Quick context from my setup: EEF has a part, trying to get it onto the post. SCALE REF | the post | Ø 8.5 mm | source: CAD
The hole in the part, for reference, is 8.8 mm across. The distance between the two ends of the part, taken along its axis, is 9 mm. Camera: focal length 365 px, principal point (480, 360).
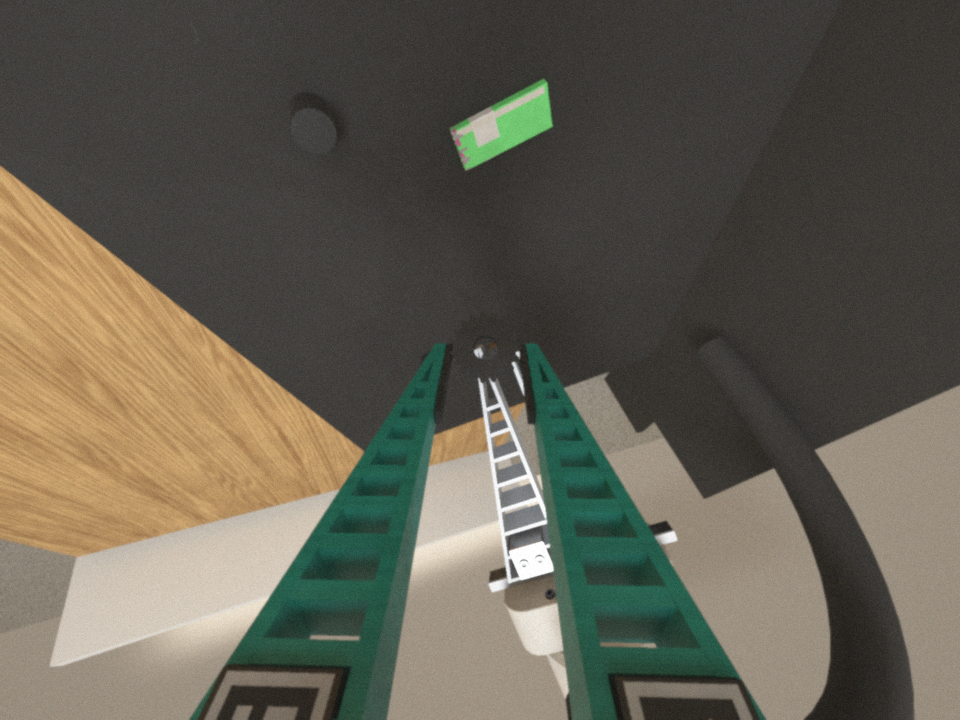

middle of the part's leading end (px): (485, 349)
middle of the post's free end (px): (491, 359)
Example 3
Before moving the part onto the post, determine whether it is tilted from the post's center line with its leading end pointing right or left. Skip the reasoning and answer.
left
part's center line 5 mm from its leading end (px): (485, 348)
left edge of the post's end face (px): (481, 359)
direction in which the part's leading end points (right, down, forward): [0.03, 0.04, 1.00]
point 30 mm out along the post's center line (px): (482, 368)
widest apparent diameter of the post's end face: 22 px
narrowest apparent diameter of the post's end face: 21 px
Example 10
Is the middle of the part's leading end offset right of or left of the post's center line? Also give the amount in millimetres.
1.8 mm left
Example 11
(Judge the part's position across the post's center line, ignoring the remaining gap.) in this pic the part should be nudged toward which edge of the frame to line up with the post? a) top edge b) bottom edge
b
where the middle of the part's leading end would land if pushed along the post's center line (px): (487, 348)
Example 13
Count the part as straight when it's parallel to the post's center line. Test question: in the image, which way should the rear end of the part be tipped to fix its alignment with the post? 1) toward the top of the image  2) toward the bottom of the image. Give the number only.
2
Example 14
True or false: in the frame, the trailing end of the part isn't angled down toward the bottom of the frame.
True
